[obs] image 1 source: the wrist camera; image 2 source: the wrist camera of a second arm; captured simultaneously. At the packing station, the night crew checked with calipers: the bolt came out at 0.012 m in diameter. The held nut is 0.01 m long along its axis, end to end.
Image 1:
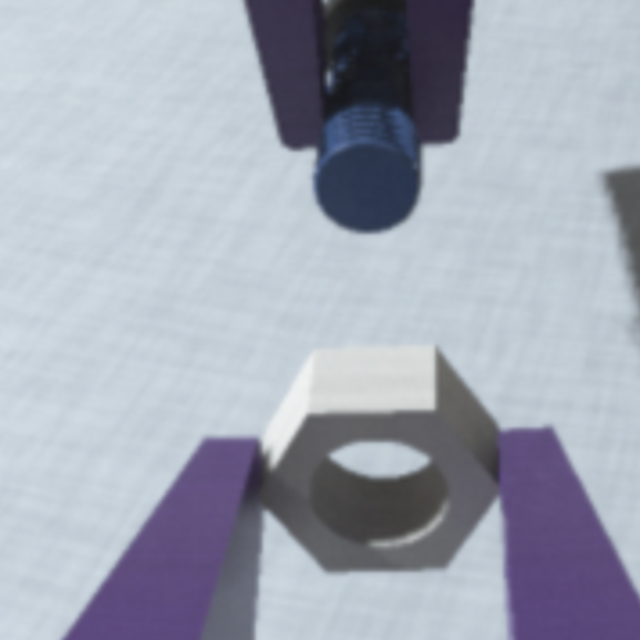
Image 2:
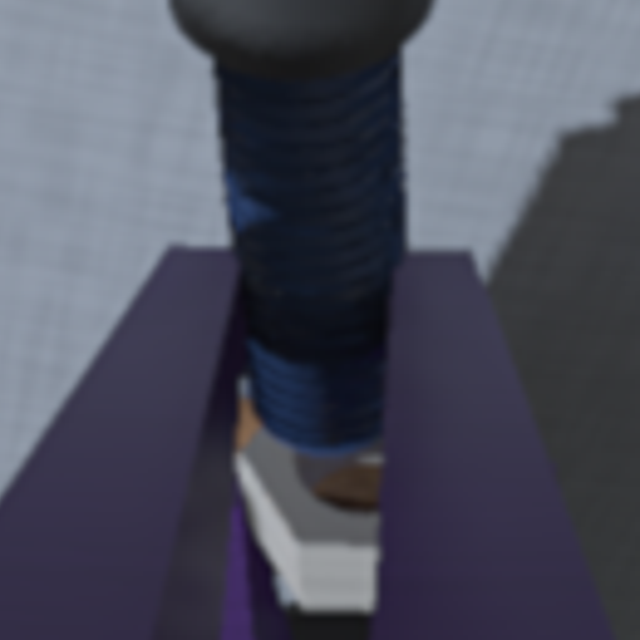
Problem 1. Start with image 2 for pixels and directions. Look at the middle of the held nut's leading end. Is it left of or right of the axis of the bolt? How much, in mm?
Right, 2.6 mm
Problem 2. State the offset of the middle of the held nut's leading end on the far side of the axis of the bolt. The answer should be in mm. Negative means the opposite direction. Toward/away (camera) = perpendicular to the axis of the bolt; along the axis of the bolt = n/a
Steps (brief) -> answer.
Image 2: leading end at (367,455), bolt at (329,393)
Image 1: leading end at (381,426), bolt at (366,189)
Let g be the gap along the axis, d the offset away from image 2's camera, and s the offset to the right in image 2
s ≈ 2.6 mm
In image 2 it looks 5.6 mm out along the axis: 0.6 g - 0.8 d + 0.01 s = 5.6
In image 1 it looks 22.7 mm out along the axis: 0.48 g + 0.88 d - 0.05 s = 22.7
Solving: g = 25.4 mm, d = 12.1 mm
Final answer: 12.1
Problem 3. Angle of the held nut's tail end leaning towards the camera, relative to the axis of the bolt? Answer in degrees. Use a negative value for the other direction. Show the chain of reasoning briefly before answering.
Leading end at (367,455)
10 mm back along its center line: (371,517)
If it were straight, that would be at (371,517)
The difference has a component of 0.0 px farther from the camera
At about 9.14 px/mm, that's 0.0 / 9.14 = 0.0 mm
Its tail end leans asin(0.0 / 10) = 0° that way
Final answer: 0
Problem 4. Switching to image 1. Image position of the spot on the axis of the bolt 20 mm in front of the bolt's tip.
(358,289)
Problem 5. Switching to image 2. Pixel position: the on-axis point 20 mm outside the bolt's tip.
(340,539)
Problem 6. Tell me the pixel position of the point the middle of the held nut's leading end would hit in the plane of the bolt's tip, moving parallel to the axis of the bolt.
(357,266)
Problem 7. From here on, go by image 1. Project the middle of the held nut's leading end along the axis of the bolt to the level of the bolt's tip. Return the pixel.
(388,285)
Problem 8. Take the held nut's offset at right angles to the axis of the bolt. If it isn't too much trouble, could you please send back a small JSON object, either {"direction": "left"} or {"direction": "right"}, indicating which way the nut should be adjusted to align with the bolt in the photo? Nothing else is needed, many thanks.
{"direction": "left"}
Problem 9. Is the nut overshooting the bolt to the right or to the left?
right
